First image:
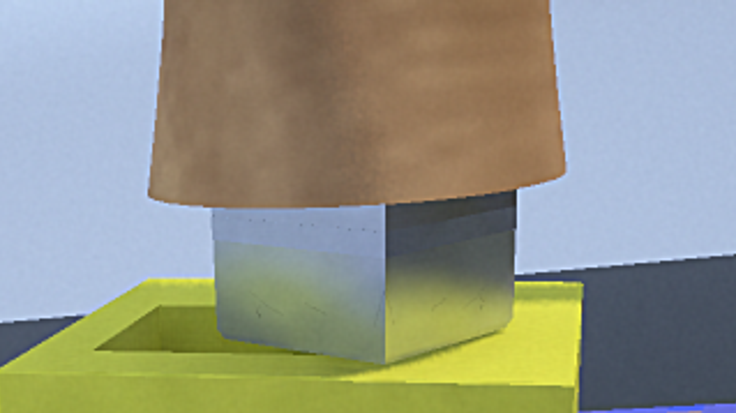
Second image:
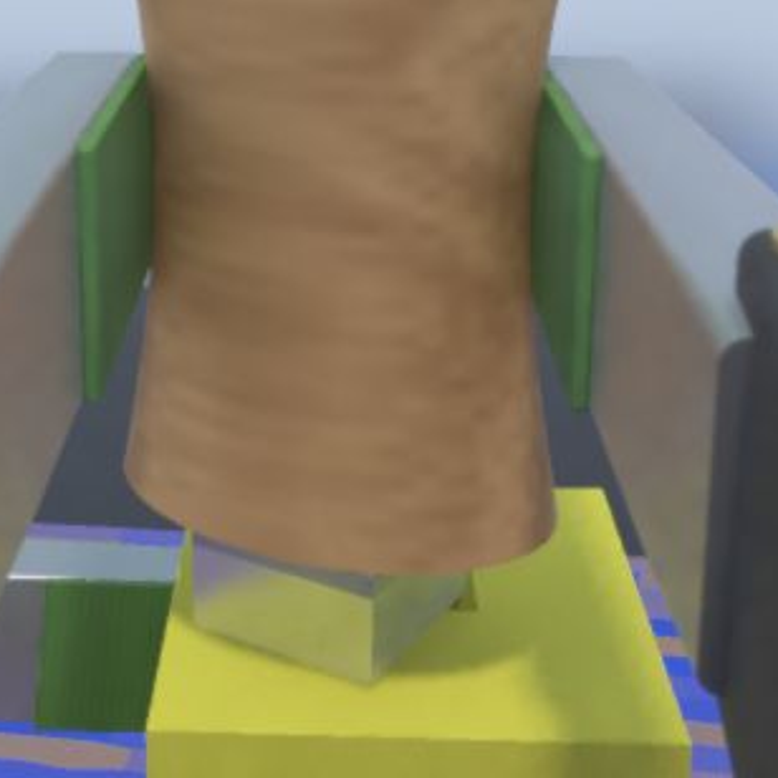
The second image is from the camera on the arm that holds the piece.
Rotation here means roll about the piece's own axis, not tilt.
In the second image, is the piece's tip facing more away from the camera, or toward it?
Away
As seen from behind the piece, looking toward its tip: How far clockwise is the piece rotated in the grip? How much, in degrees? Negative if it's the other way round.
29.7
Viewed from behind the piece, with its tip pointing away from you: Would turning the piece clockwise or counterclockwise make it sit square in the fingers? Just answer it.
Counterclockwise
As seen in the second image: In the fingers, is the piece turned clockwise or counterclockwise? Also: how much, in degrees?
Clockwise, 29.7 deg
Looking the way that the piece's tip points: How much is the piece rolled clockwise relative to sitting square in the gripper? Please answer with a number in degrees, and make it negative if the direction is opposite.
29.7
